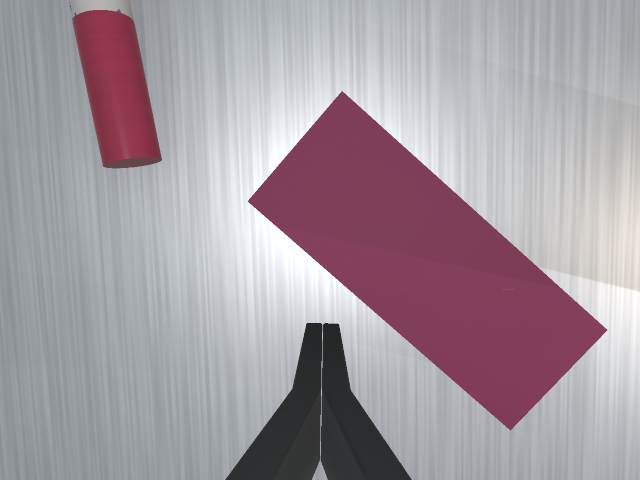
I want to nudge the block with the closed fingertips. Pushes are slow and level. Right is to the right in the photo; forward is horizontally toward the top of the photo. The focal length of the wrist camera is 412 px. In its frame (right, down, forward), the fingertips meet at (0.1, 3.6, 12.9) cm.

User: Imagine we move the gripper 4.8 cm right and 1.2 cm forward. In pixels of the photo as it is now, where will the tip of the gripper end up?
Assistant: (477, 317)

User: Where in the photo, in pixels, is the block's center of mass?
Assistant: (412, 256)

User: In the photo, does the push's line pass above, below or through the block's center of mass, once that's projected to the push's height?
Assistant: Below it

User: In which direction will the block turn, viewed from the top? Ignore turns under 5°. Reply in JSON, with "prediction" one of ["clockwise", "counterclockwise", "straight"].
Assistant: {"prediction": "counterclockwise"}

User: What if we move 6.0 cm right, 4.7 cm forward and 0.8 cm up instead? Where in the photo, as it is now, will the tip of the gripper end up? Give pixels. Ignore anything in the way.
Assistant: (535, 207)

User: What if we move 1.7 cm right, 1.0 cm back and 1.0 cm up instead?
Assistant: (378, 402)
